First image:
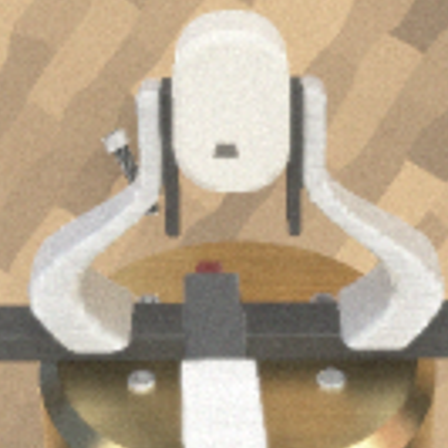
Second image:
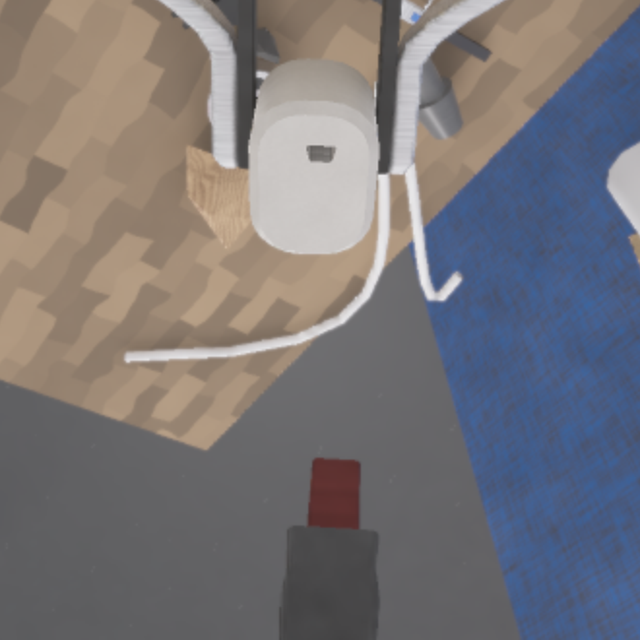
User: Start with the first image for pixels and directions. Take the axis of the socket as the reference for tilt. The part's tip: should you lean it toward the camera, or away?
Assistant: away
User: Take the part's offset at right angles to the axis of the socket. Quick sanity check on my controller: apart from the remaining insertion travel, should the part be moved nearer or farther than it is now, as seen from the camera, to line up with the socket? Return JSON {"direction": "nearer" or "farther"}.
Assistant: {"direction": "farther"}
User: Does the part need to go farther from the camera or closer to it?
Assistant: Farther from the camera, by 1.0 mm.
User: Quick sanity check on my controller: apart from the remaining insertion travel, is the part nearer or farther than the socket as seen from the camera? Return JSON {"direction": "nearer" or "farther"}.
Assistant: {"direction": "nearer"}
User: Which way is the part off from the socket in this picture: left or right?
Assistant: left
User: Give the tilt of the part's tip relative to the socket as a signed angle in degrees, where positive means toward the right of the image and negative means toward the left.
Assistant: -3°
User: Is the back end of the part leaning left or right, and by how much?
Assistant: Right, 3°
